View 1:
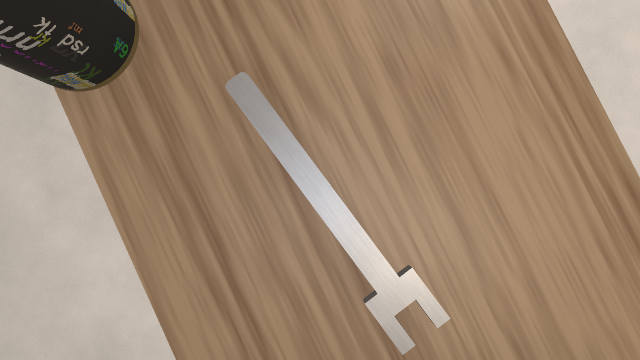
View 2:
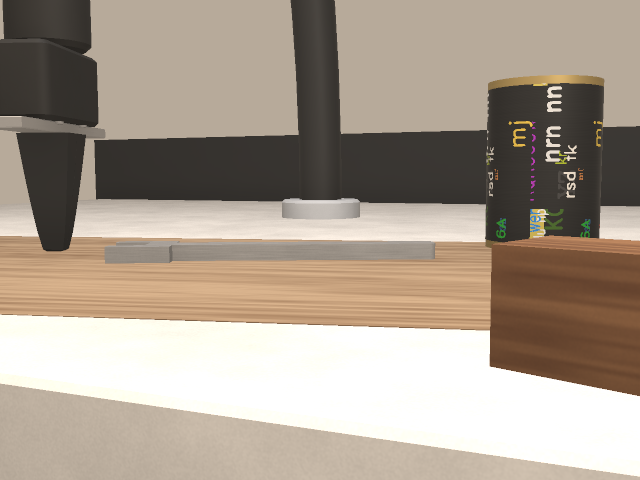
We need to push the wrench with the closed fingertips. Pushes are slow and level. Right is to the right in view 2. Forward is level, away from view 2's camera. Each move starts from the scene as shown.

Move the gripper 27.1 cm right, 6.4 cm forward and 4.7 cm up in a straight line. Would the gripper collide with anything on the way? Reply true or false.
true

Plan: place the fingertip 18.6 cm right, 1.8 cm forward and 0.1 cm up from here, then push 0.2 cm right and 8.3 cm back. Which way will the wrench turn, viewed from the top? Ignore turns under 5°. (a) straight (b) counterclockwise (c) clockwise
c

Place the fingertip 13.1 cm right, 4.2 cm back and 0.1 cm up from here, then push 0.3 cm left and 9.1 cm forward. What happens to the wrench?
It slides, and turns counterclockwise by about 25° (seen from above).
